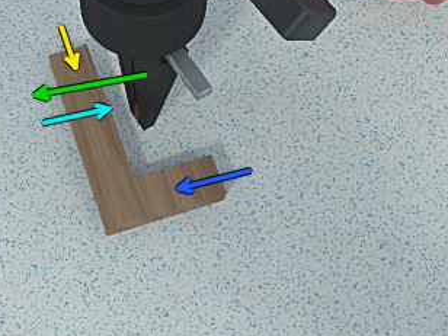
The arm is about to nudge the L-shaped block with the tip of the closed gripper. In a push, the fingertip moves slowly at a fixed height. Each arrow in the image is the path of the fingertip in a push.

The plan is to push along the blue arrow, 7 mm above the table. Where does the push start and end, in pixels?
From (249, 170) to (178, 188)

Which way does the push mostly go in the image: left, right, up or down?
left

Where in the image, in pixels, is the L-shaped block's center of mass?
(119, 151)

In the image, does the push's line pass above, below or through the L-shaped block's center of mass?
Below it

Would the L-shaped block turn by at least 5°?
Yes
